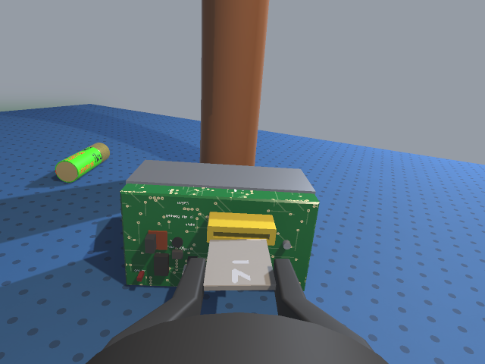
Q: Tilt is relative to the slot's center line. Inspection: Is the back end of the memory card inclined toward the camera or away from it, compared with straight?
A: The back end is inclined 3° toward the camera.

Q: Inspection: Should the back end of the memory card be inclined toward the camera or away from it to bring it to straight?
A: The back end should be inclined 3° away from the camera.

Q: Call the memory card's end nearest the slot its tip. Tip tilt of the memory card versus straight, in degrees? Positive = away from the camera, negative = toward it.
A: +3°

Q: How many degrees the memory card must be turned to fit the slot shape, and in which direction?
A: 3° clockwise

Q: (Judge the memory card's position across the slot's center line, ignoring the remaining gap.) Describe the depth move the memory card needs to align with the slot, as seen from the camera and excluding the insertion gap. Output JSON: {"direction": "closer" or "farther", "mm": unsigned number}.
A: {"direction": "closer", "mm": 1}

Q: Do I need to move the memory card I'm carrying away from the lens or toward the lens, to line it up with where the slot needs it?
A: I need to move it toward the lens.

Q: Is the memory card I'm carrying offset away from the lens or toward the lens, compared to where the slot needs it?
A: It's offset away from the lens.

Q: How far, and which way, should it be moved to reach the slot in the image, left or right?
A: 2 mm right

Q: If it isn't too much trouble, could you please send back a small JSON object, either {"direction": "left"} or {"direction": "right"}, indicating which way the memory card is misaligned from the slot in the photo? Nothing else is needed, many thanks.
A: {"direction": "left"}
